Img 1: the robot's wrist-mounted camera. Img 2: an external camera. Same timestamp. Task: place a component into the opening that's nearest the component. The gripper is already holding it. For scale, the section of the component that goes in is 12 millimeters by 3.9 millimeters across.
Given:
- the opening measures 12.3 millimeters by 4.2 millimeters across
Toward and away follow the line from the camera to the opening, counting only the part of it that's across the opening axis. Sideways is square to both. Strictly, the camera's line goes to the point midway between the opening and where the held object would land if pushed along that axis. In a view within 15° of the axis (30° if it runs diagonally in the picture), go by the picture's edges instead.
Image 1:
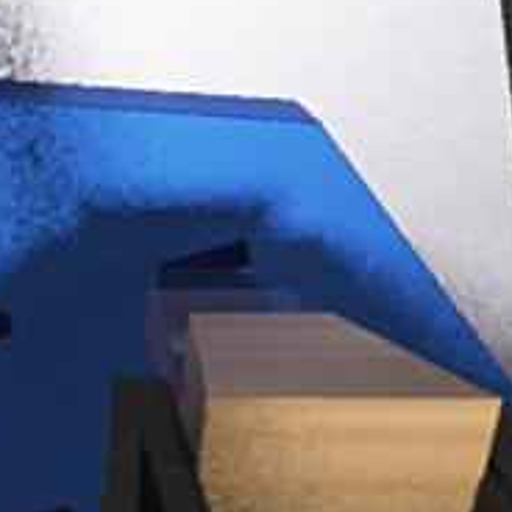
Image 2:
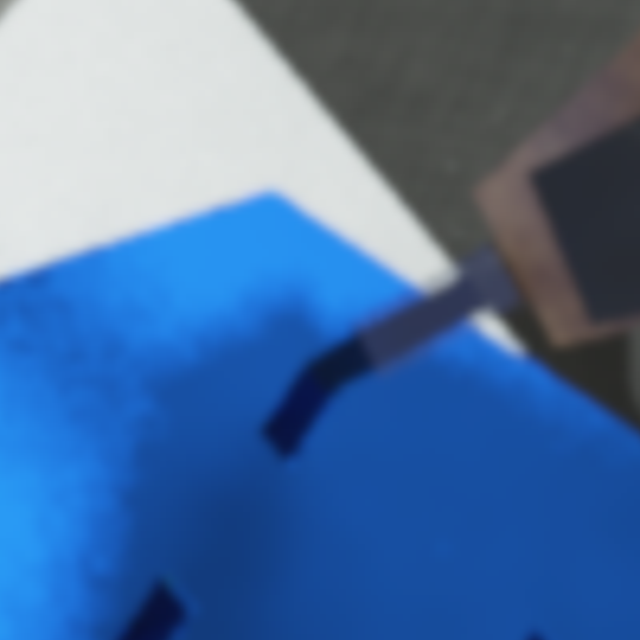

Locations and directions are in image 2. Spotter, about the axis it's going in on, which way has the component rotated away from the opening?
Clockwise
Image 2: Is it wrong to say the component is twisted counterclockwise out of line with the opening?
Yes
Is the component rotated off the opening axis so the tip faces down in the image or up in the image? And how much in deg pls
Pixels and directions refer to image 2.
0°
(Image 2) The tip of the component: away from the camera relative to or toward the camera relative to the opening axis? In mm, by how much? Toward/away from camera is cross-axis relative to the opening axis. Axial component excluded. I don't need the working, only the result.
3 mm toward
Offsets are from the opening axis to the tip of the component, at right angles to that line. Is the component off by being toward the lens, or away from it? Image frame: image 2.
Toward the lens, 3 mm.
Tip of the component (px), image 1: (198, 278)
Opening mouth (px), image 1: (206, 266)
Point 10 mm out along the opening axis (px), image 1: (222, 293)
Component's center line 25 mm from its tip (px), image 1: (244, 361)
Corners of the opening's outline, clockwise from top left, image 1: (160, 265), (246, 239), (252, 266), (166, 291)
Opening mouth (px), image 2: (301, 411)
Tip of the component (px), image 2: (340, 365)
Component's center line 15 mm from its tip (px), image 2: (453, 303)
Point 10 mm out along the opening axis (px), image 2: (373, 372)
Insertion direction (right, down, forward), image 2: [-0.67, 0.41, 0.62]
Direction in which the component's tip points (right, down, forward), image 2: [-0.67, 0.41, 0.62]
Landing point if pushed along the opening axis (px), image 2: (271, 403)
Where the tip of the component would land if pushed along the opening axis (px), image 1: (184, 252)
